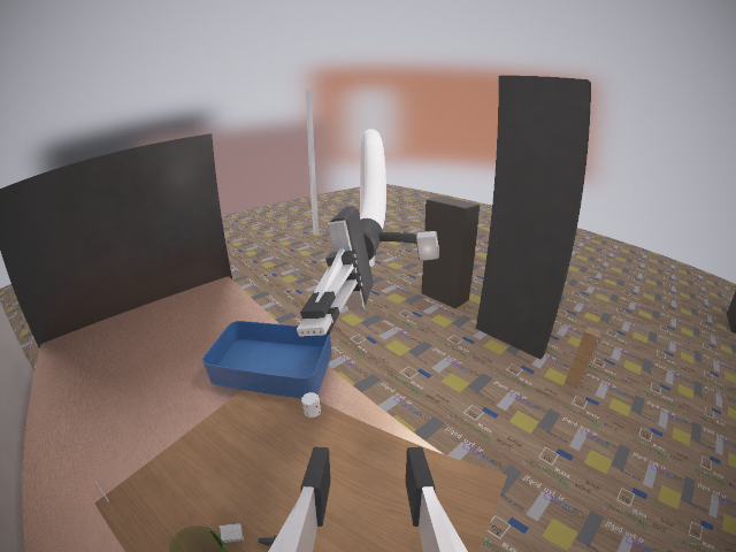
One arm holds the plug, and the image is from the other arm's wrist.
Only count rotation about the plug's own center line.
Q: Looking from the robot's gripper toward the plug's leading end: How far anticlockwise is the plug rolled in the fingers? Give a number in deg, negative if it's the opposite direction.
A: -2
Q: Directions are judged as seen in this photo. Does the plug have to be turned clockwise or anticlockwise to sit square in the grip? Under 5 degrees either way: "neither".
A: neither
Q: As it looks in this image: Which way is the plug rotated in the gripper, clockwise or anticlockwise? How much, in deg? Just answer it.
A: 2 degrees anticlockwise
